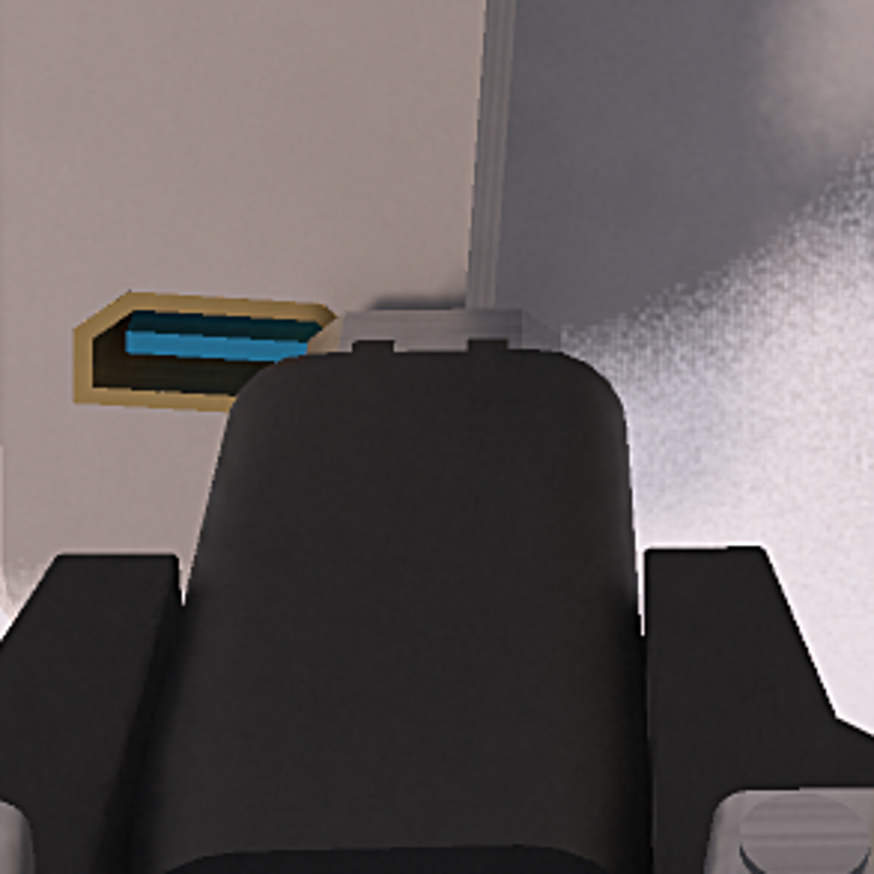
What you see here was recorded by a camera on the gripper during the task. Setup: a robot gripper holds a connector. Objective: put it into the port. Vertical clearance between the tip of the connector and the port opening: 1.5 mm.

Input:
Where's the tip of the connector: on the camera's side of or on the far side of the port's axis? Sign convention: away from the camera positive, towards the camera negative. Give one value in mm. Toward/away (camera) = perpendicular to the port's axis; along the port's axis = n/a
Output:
-4

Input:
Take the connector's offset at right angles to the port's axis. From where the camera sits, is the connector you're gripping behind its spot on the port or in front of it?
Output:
In front

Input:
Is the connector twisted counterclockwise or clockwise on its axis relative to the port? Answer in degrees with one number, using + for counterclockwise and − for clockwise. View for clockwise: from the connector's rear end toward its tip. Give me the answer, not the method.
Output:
5

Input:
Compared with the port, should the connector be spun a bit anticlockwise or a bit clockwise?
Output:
clockwise

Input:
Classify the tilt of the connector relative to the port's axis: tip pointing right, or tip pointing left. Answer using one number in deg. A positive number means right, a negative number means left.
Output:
-1

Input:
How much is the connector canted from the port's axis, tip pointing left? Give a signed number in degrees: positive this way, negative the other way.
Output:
1

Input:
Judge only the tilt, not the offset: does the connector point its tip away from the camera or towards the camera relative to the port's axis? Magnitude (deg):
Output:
0°

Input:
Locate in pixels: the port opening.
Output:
(224, 355)

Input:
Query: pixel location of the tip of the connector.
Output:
(435, 343)

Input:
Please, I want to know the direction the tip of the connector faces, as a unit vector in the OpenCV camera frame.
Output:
[-0.03, -0.35, 0.94]

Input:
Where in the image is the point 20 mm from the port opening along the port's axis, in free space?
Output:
(166, 563)

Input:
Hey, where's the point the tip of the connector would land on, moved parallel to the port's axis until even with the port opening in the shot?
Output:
(436, 330)
